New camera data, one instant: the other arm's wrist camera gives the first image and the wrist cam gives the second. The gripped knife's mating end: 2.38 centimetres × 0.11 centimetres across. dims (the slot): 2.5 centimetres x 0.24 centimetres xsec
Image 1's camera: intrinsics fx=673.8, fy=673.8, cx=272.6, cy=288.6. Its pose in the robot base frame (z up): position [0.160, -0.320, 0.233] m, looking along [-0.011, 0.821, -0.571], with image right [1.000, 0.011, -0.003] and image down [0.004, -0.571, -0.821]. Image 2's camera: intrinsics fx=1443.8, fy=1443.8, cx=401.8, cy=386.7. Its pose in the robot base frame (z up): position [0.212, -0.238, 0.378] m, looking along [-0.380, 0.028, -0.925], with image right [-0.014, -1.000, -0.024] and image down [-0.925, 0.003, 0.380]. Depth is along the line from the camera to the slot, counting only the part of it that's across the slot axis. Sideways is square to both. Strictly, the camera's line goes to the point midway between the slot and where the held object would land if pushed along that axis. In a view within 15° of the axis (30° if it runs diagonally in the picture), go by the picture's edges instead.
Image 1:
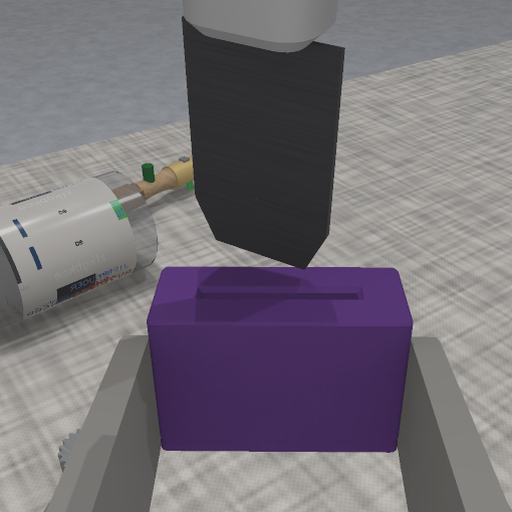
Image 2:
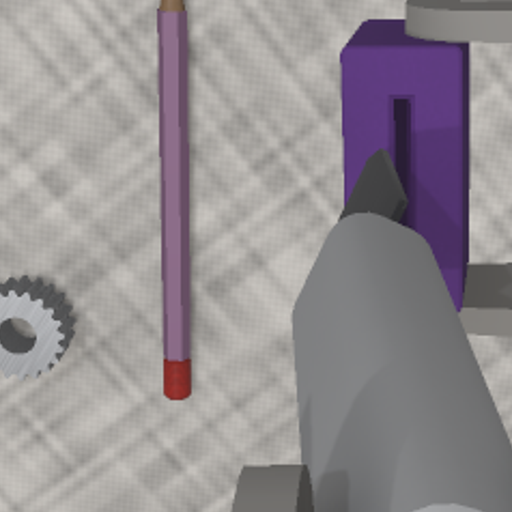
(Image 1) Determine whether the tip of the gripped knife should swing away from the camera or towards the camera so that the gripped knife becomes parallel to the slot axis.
towards

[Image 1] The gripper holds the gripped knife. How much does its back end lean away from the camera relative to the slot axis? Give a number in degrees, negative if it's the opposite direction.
-10

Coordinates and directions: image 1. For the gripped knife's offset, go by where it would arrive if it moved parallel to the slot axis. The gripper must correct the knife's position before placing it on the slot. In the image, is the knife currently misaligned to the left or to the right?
To the left

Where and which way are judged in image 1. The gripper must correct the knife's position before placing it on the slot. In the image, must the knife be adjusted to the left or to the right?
To the right

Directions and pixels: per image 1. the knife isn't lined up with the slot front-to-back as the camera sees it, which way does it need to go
forward, toward the camera

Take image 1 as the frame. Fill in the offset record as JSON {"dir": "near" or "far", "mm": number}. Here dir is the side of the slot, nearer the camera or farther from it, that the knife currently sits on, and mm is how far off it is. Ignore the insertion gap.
{"dir": "far", "mm": 8.5}

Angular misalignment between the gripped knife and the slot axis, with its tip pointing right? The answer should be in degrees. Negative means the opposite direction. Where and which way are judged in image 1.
-1

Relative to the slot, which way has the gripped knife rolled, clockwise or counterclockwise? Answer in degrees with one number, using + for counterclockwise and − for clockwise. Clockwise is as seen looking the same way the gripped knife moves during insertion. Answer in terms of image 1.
-27

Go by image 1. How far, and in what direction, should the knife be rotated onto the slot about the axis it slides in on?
27 degrees counterclockwise

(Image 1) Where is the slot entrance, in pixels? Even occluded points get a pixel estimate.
(279, 292)

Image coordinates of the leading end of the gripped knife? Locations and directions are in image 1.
(259, 253)

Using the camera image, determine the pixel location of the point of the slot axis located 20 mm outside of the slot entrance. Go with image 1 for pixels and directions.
(280, 174)

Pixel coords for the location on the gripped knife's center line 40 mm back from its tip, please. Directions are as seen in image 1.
(260, 10)

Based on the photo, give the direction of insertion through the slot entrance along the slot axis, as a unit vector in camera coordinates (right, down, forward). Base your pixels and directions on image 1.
[0.00, 0.85, 0.52]

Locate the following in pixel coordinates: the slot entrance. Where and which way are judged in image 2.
(402, 185)

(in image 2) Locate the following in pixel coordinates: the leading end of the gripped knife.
(344, 211)

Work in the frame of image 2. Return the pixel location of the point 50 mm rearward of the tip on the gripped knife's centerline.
(369, 320)

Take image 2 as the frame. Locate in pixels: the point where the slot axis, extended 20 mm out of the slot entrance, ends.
(390, 222)

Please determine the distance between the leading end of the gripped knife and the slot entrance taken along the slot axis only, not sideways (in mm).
2.5 mm

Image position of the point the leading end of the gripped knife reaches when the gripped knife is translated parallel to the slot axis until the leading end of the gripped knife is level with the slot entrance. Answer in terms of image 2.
(346, 207)

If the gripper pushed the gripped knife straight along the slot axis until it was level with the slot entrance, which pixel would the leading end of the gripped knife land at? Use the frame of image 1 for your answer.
(260, 266)
